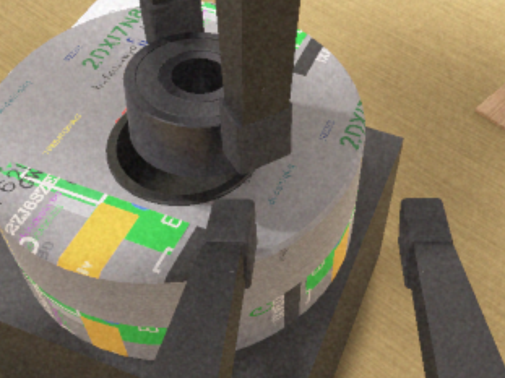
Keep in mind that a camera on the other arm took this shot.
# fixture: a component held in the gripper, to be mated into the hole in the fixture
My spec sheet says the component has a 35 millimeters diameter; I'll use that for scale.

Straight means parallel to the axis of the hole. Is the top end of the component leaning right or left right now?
Right

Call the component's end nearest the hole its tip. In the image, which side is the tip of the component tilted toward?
Left

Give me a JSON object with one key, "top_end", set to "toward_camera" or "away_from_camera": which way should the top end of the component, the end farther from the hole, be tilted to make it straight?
{"top_end": "toward_camera"}

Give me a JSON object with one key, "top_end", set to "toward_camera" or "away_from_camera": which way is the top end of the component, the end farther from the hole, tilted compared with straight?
{"top_end": "away_from_camera"}

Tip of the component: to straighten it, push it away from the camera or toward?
Away

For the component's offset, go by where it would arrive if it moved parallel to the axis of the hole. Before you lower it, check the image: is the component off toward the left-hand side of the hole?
No

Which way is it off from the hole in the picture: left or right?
Right

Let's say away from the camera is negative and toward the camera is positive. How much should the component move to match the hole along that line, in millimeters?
-3.4 mm

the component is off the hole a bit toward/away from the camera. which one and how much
toward, 3.4 mm

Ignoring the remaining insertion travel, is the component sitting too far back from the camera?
No.
